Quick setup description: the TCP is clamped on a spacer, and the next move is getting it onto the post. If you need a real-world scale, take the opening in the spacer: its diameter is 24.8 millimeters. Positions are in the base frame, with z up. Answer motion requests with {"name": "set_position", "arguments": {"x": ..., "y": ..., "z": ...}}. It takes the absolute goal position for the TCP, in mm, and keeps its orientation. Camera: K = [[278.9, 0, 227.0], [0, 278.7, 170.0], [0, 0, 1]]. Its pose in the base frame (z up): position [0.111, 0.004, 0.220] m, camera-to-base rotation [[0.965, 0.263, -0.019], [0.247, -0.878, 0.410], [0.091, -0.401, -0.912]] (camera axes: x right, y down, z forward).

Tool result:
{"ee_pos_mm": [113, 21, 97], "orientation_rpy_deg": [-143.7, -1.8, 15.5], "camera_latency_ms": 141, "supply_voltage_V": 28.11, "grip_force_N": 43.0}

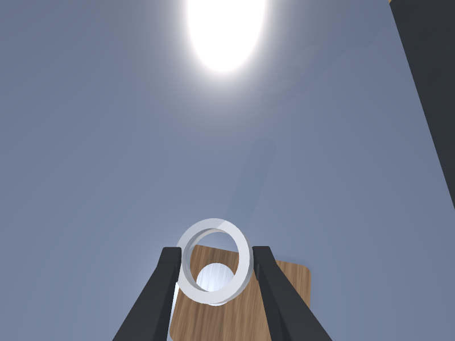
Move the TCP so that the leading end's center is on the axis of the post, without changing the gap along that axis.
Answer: {"name": "set_position", "arguments": {"x": 117, "y": 13, "z": 97}}
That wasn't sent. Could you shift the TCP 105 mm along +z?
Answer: {"name": "set_position", "arguments": {"x": 113, "y": 21, "z": 202}}
